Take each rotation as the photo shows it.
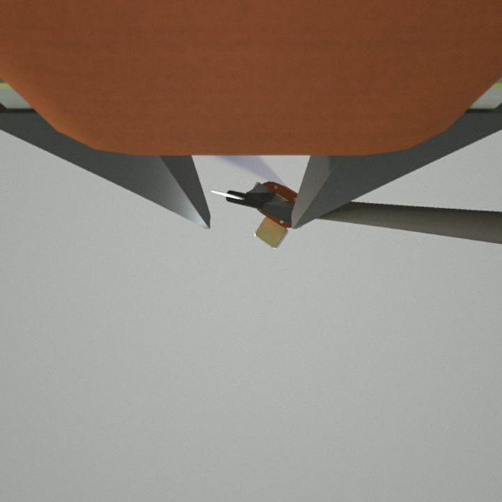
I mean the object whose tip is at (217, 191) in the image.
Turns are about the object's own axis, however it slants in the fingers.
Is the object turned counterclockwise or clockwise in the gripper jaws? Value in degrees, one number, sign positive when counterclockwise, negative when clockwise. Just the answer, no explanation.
19
